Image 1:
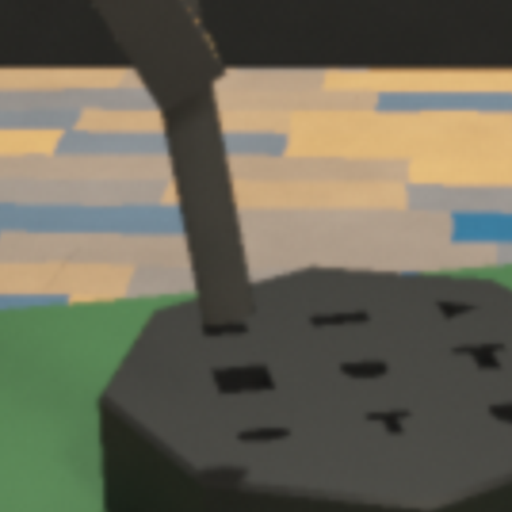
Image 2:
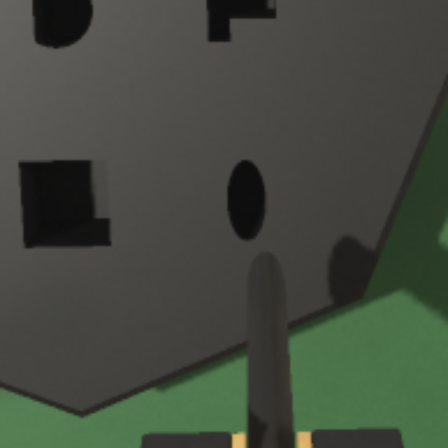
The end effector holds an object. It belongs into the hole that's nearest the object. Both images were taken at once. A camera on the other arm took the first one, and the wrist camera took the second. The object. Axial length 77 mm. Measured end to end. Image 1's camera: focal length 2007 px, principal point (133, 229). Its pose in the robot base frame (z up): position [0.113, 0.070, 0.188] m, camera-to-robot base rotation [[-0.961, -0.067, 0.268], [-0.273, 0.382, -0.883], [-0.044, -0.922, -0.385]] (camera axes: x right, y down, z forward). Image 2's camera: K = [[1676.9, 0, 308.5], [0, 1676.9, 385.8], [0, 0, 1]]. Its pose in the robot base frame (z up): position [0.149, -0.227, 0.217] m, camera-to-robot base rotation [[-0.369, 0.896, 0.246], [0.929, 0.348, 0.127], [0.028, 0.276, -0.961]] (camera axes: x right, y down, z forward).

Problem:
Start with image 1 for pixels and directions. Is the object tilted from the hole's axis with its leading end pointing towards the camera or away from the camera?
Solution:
away

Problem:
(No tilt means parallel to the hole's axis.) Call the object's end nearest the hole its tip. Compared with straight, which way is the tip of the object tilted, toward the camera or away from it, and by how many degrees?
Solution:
Away from the camera, 1.6°

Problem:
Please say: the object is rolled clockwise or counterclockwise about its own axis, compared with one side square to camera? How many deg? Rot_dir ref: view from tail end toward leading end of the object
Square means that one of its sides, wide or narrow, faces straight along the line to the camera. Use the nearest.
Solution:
Hard to tell from this view: somewhere between 16.0 degrees clockwise and 16.0 degrees counterclockwise. I'd look again from closer, or from another side.

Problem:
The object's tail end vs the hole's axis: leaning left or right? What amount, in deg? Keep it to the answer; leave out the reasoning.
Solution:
8.3 degrees left

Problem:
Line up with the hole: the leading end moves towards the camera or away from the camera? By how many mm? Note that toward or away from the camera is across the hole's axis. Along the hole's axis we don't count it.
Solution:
3 mm away
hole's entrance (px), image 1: (263, 434)
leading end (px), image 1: (229, 317)
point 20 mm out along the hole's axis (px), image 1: (261, 326)
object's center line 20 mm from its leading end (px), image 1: (207, 204)
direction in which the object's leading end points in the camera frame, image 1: [0.19, 0.90, 0.40]
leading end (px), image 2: (266, 292)
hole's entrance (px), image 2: (246, 200)
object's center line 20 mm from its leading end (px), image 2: (268, 372)
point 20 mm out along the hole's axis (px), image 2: (244, 233)
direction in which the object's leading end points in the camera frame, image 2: [-0.03, -0.41, 0.91]
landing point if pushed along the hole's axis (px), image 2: (265, 247)
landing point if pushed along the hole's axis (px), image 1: (232, 443)

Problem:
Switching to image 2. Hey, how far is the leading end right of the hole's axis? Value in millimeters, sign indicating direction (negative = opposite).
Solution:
2

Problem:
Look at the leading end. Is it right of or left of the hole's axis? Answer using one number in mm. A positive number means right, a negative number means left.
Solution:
2
